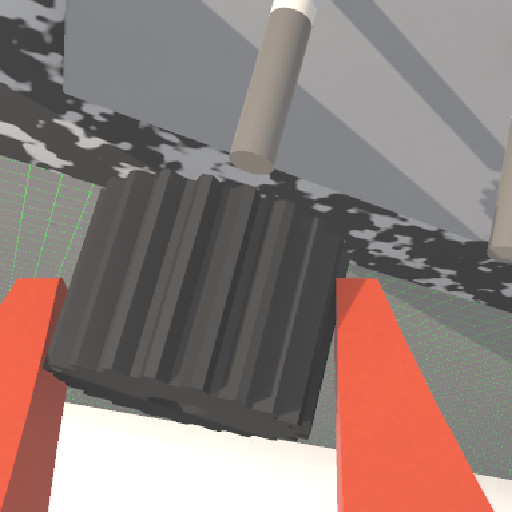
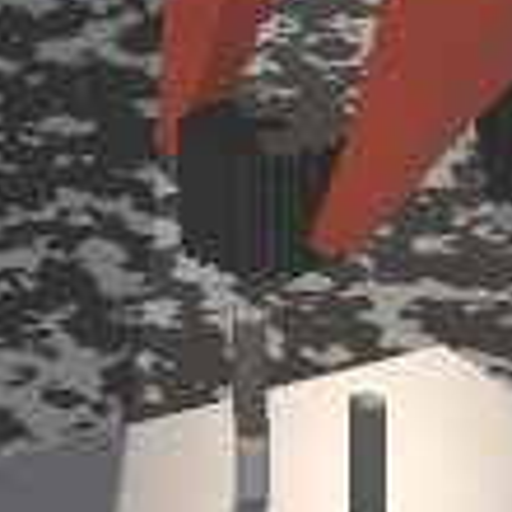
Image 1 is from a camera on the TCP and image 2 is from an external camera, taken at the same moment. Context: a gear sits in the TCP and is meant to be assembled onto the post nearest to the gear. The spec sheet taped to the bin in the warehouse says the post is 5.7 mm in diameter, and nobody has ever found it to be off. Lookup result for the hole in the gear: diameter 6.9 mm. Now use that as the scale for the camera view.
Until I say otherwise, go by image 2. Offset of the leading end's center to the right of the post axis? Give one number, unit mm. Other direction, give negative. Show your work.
Leading end at [268, 242], post at [249, 315]
Gap along the axis ≈ 11.4 mm
Pushed straight on, it lands at [269, 306]
Its miss has a component of 20.3 px right
Scale that way ≈ 6.13 px/mm
Offset = 20.3 / 6.13 = 3.3 mm
Answer: 3.3

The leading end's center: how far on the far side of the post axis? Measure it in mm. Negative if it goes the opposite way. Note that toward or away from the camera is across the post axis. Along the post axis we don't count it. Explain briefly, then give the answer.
Image 2: leading end at [268, 242], post at [249, 315]
Image 1: leading end at [225, 232], post at [251, 163]
Let g be the gap along the axis, d the offset away from image 2's camera, and s the offset to the right in image 2
s ≈ 3.3 mm
In image 2 it looks 11.7 mm out along the axis: 0.91 g + 0.41 d = 11.7
In image 1 it looks -0.6 mm across the axis (right is positive): -0.8 d + 0.59 s = -0.6
Solving: g = 11.4 mm, d = 3.2 mm
Answer: 3.2

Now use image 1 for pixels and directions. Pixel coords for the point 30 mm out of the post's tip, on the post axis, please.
[186, 397]

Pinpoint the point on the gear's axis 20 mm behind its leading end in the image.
[179, 402]

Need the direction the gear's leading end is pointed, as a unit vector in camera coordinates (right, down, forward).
[0.22, -0.94, 0.27]

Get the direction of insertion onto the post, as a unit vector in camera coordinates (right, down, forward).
[0.23, -0.93, 0.27]

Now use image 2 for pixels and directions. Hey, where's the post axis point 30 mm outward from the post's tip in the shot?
[245, 142]

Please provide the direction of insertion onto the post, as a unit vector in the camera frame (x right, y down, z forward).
[0.05, 0.95, 0.31]

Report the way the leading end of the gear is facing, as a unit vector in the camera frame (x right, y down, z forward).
[0.05, 0.95, 0.31]

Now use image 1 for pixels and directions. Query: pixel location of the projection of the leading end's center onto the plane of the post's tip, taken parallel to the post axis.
[250, 145]

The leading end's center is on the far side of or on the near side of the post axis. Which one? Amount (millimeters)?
Near side, 4.6 mm

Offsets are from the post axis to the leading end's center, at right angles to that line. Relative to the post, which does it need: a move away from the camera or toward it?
away
